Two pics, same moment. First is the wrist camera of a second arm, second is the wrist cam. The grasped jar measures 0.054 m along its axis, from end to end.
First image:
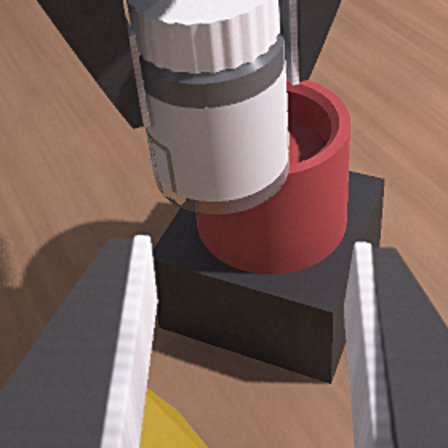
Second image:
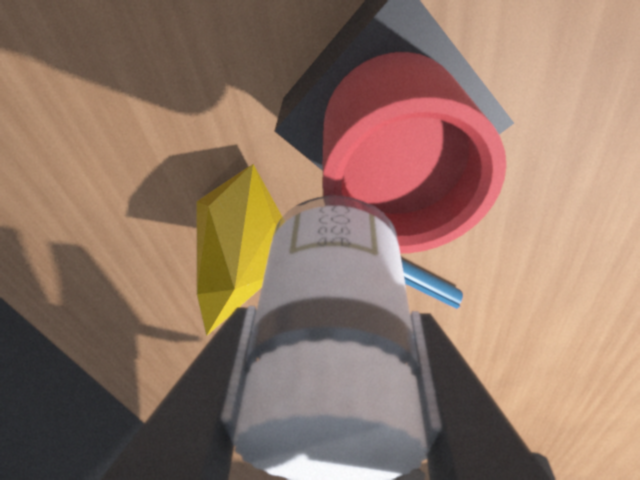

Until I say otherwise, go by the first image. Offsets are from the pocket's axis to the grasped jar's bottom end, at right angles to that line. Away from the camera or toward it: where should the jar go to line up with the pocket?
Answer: Away from it

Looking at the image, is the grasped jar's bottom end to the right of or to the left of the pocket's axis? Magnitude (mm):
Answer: 13.0 mm left

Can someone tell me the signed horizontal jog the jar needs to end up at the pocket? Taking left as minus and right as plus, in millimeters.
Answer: +13.0 mm

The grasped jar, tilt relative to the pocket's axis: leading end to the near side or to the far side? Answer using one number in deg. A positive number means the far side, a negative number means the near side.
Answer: 1

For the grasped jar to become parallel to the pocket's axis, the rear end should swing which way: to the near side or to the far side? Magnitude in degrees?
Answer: 1° to the far side

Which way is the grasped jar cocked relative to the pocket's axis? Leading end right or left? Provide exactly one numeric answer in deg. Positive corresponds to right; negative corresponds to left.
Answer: 1
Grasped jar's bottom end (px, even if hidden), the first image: (222, 171)
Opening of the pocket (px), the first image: (267, 120)
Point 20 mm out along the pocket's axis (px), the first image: (265, 60)
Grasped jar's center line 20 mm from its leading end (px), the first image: (215, 109)
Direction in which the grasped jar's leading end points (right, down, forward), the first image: [0.08, 0.80, 0.60]
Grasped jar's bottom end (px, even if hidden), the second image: (334, 241)
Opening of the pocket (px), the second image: (411, 188)
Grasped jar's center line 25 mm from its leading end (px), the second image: (332, 314)
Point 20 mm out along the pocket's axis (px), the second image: (427, 239)
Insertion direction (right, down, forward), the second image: [0.02, -0.66, 0.76]
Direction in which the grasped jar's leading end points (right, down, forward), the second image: [0.05, -0.67, 0.74]
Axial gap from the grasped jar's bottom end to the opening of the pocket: 1.8 mm
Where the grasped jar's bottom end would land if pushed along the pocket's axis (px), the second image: (334, 237)
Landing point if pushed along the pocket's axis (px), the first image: (222, 176)
